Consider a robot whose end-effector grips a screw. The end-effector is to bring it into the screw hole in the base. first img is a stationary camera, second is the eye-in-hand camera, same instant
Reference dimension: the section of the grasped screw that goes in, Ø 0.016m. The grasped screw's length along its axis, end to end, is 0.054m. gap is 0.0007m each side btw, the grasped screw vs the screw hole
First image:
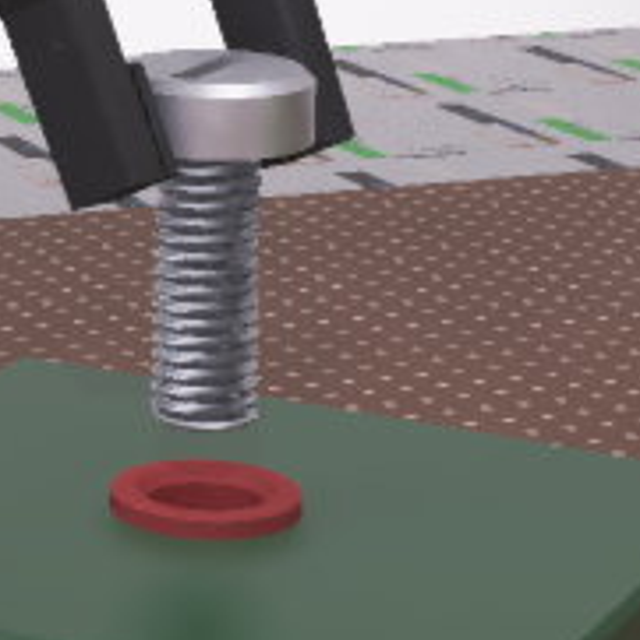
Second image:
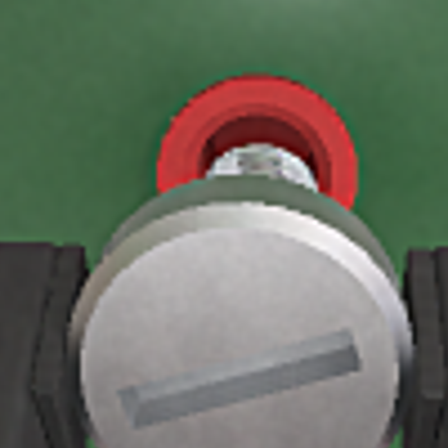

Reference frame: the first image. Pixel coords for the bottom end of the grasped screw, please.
(203, 417)
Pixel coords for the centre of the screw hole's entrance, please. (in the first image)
(206, 487)
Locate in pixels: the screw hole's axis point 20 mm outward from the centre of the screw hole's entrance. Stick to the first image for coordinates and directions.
(209, 359)
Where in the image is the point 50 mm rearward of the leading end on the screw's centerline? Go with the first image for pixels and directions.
(210, 91)
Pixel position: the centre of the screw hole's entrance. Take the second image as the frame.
(256, 177)
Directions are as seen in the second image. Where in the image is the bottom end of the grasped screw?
(260, 200)
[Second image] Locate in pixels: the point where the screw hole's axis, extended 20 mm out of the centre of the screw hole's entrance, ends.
(250, 219)
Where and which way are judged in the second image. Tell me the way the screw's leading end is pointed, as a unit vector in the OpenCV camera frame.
[-0.03, -0.42, 0.91]
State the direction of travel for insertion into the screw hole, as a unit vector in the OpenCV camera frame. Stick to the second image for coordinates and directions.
[-0.03, -0.42, 0.91]
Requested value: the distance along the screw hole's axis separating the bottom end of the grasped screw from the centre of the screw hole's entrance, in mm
11 mm
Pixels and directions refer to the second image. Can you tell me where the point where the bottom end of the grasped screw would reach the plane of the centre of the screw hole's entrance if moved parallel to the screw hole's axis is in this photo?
(263, 177)
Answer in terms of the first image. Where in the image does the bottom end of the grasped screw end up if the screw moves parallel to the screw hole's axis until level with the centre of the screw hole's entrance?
(201, 489)
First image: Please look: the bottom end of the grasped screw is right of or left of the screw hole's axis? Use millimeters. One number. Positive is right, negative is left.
-1
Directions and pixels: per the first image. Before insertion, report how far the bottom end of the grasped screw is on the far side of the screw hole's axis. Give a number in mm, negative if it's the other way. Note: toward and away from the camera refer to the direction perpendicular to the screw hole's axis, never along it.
-1
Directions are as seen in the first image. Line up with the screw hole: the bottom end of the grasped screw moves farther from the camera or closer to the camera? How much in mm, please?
Farther, 1 mm
